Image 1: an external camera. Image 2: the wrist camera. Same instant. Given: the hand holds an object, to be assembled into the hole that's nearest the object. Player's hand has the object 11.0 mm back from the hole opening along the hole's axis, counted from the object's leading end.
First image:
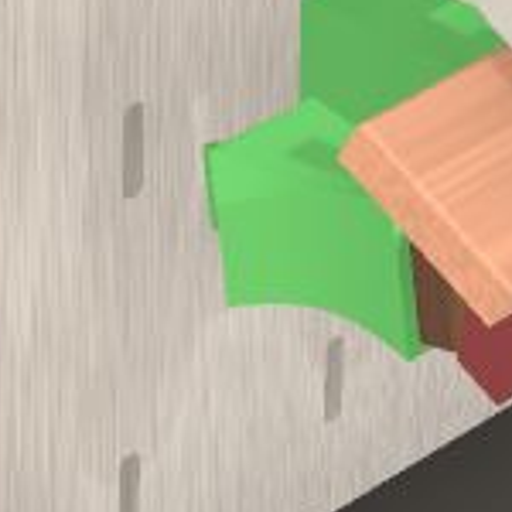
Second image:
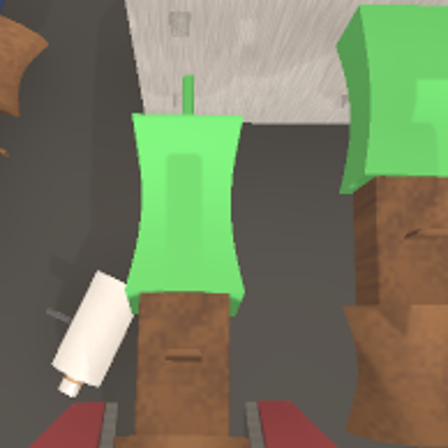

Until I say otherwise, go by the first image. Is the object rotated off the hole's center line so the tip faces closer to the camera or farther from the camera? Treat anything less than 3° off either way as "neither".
Farther

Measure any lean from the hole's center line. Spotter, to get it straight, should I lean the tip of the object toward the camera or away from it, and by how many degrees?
Toward the camera, 7°
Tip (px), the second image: (188, 88)
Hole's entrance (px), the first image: (133, 150)

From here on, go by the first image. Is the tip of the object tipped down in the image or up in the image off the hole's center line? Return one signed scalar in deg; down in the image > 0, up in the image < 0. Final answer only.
+8

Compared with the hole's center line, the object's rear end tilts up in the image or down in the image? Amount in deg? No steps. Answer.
8° up
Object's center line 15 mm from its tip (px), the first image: (308, 212)

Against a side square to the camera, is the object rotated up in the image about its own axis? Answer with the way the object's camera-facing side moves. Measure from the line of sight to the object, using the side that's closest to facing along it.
No
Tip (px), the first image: (212, 185)
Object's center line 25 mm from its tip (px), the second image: (185, 232)
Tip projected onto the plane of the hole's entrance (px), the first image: (141, 150)
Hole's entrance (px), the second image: (180, 24)
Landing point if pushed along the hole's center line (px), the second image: (188, 26)
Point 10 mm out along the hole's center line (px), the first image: (197, 181)

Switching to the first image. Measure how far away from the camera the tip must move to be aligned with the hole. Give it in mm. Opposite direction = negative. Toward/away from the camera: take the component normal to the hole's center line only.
-1.5

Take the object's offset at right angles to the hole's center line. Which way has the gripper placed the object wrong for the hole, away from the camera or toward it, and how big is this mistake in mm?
Away from the camera, 1.5 mm.

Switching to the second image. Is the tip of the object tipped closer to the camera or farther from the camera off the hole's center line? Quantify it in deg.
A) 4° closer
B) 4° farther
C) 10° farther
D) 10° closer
C

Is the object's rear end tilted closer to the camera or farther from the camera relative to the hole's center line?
Closer
